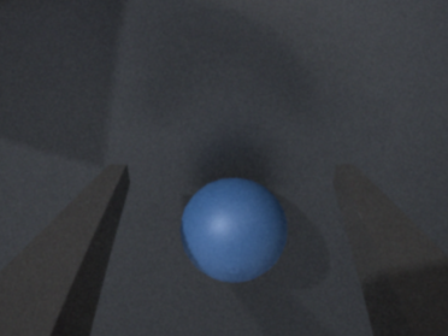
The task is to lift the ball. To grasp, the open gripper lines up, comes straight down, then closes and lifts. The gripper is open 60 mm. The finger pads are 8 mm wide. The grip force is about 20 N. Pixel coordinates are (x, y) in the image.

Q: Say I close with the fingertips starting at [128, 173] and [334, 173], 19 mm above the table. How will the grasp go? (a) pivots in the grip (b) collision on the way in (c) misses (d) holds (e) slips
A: c
